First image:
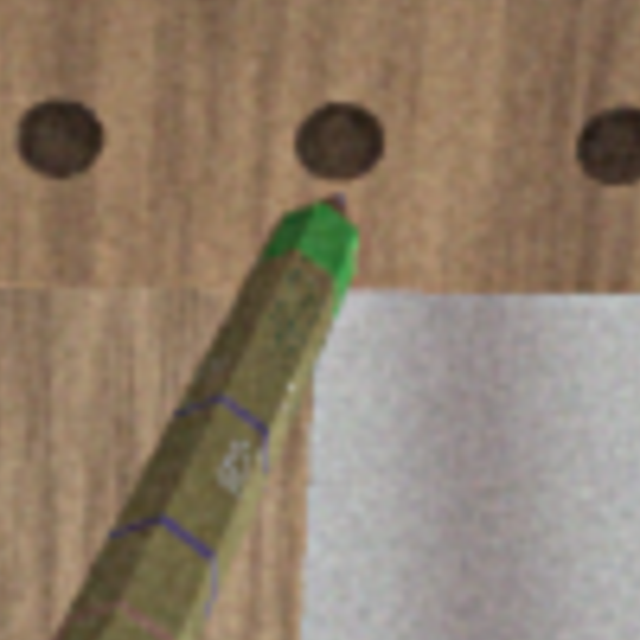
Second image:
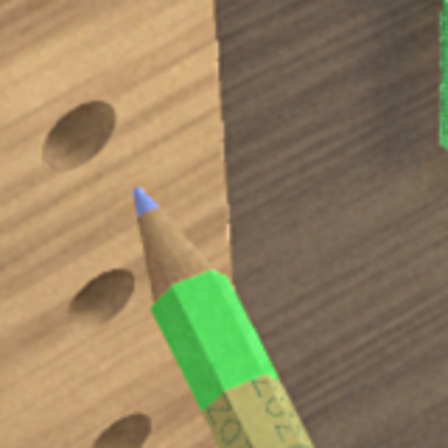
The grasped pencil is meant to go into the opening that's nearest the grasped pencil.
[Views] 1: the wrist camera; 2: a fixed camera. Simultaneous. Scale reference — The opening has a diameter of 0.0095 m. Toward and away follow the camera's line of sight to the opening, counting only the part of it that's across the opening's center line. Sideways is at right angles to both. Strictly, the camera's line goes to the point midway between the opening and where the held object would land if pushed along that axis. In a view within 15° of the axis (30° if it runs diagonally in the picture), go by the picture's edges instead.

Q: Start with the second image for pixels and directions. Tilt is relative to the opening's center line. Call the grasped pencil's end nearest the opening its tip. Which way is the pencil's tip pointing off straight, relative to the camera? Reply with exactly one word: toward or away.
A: toward
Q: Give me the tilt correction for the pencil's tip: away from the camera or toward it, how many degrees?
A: Away from the camera, 12°
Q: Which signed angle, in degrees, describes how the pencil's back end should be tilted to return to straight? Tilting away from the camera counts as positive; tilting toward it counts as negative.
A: -12°
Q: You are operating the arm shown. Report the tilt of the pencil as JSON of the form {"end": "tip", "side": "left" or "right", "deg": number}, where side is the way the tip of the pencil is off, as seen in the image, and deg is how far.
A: {"end": "tip", "side": "right", "deg": 15}
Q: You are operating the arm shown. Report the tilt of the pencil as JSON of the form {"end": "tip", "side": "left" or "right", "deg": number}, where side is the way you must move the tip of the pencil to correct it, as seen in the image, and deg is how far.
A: {"end": "tip", "side": "left", "deg": 15}
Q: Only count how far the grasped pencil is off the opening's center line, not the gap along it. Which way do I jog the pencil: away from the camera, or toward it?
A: toward
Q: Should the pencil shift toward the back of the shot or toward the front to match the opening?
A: Toward the front
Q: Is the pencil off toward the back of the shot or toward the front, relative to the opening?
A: Toward the back
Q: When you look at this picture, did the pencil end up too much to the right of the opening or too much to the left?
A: right
